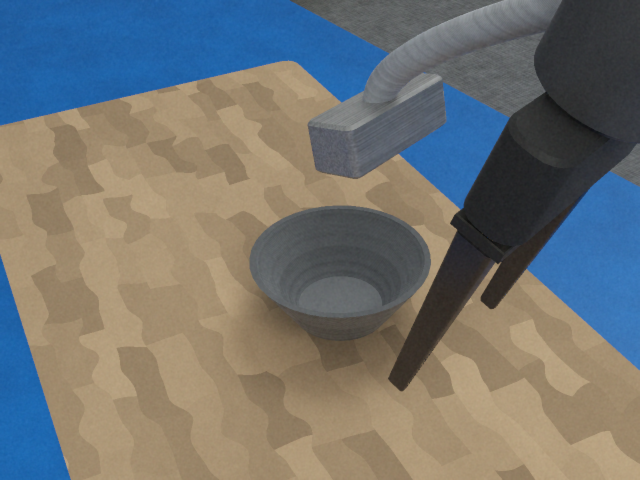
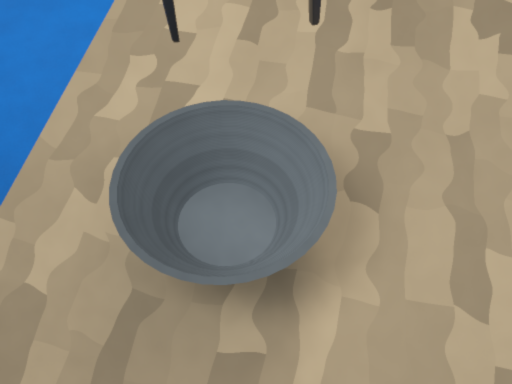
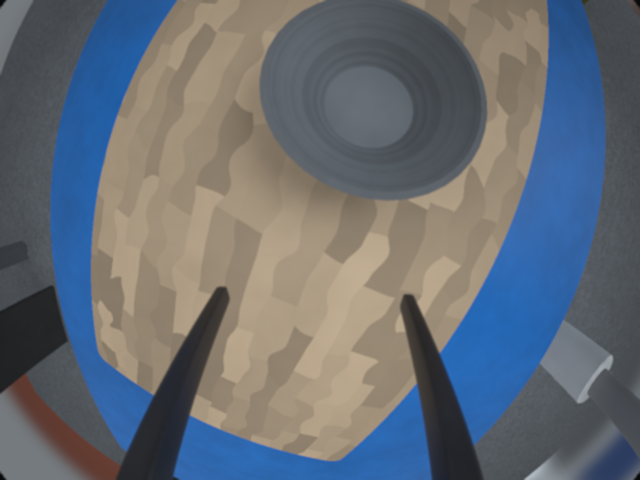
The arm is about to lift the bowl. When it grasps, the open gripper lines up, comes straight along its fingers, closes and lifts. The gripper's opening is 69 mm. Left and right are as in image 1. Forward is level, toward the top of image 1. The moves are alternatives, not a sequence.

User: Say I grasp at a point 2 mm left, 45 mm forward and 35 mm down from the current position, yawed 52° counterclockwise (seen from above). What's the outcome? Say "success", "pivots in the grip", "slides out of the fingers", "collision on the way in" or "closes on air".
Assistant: collision on the way in

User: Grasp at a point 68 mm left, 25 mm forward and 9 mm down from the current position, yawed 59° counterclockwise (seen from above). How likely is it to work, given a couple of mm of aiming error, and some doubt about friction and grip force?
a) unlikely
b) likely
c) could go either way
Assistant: a

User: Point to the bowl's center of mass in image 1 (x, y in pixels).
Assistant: (340, 285)
